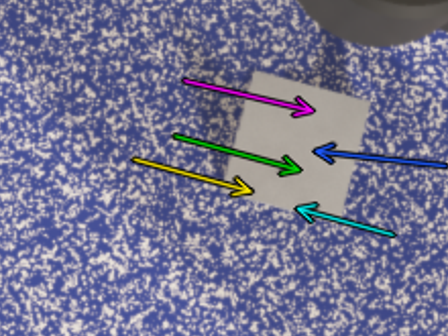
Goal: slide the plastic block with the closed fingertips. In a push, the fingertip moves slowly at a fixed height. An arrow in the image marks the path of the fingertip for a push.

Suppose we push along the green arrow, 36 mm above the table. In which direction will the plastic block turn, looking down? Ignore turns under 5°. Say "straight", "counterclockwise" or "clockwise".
counterclockwise
